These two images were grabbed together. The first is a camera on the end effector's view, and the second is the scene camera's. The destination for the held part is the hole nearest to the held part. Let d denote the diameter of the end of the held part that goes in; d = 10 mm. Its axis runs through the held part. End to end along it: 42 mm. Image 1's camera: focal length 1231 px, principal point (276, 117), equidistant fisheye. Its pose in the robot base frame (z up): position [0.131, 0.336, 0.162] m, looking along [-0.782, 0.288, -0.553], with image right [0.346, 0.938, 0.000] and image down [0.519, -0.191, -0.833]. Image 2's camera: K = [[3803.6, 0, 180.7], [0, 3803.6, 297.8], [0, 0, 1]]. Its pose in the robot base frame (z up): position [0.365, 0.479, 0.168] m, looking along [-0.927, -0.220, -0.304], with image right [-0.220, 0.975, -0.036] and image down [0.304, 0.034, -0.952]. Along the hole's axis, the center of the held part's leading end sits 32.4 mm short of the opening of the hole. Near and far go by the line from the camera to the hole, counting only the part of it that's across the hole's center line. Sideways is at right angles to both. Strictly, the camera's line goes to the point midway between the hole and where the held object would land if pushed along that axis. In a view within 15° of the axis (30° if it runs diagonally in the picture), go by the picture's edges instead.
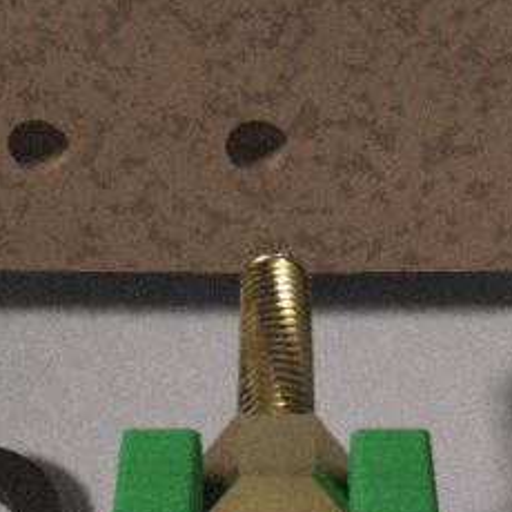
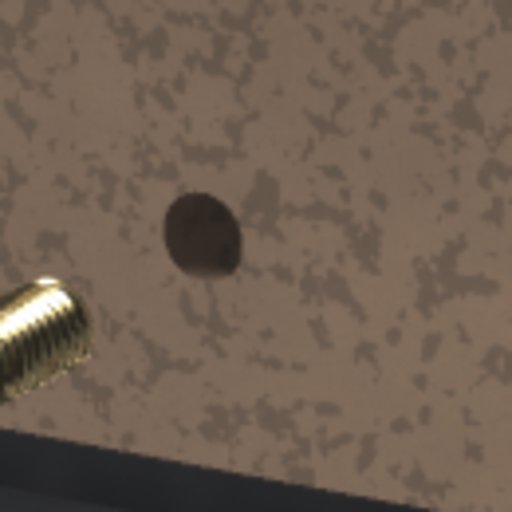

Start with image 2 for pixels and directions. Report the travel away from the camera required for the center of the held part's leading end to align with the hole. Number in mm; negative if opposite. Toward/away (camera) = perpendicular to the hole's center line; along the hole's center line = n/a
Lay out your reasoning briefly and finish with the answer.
Image 2: tip at (56, 323), hole at (202, 237)
Image 1: tip at (276, 278), hole at (257, 146)
Let g be the gap along the axis, d the offset away from image 2's camera, and s the offset downward in image 2
s ≈ 1.4 mm
In image 2 it looks 17.2 mm out along the axis: 0.6 g + 0.8 d = 17.2
In image 1 it looks 3.0 mm across the axis (right is positive): -0.86 d + 0.51 s = 3.0
Solving: g = 32.2 mm, d = -2.7 mm
Answer: 2.7
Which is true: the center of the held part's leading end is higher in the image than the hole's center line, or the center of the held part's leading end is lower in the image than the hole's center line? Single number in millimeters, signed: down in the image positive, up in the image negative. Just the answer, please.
1.4
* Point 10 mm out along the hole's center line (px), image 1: (256, 183)
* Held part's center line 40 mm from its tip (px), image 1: (276, 501)
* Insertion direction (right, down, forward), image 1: [0.00, -0.55, 0.83]
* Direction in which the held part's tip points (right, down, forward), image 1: [0.00, -0.55, 0.83]
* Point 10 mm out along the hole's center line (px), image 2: (152, 262)
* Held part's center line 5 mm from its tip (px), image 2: (28, 337)
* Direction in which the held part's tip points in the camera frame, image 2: [0.54, -0.27, 0.79]
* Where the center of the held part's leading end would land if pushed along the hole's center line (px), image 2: (226, 240)
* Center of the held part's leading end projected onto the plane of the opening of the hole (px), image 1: (276, 146)
